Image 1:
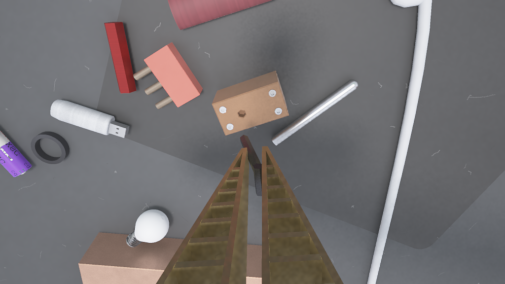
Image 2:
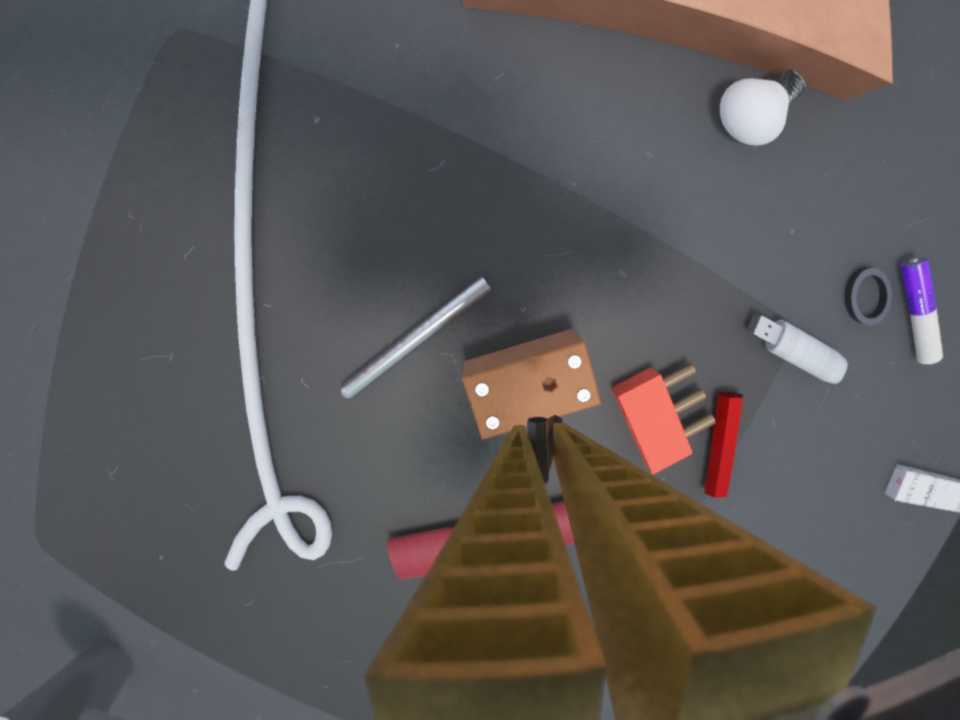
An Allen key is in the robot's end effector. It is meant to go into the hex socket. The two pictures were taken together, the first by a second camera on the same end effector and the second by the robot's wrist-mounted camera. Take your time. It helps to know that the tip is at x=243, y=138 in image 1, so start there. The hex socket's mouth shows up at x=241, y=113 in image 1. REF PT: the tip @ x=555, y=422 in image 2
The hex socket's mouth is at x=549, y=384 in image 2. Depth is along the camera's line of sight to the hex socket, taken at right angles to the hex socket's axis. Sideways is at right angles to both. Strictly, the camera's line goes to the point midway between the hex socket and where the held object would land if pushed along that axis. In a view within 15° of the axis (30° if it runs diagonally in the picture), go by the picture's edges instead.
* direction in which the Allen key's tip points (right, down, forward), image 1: [-0.21, -0.42, 0.88]
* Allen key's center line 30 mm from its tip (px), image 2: x=541, y=464
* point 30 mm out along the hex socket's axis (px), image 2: x=562, y=410
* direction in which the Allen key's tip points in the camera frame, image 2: [0.24, -0.21, 0.95]
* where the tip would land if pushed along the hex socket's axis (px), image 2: x=541, y=387
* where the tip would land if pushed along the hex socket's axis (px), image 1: x=246, y=112
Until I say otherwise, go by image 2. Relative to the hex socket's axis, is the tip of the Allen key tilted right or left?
right
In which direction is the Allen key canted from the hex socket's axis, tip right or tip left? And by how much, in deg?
right, 12 degrees
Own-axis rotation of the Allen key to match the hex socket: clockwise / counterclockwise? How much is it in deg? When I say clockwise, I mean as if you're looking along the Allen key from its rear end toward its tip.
counterclockwise, 14 degrees
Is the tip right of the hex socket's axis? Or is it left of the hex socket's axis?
left
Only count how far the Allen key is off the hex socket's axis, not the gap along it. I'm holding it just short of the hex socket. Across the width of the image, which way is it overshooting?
To the left.
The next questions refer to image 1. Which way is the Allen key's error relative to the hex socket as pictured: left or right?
Right
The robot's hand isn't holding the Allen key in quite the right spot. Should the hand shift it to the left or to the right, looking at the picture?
It should shift it to the left.
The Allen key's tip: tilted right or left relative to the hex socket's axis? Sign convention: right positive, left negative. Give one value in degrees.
-13
